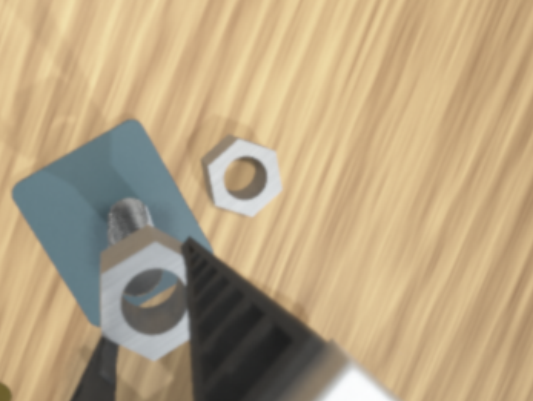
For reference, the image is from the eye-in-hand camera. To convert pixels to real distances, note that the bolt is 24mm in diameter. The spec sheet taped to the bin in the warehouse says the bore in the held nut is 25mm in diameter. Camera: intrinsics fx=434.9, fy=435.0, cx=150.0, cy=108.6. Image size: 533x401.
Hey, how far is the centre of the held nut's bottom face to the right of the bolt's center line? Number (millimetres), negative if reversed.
4

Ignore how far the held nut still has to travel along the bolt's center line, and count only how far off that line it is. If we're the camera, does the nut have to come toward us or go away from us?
toward us
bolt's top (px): [136, 270]
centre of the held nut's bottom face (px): [147, 277]
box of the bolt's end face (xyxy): [110, 245, 162, 295]
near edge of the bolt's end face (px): [132, 246]
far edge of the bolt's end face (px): [140, 294]
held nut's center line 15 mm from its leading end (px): [152, 294]
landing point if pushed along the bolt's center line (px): [146, 271]
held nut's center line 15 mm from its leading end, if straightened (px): [151, 296]
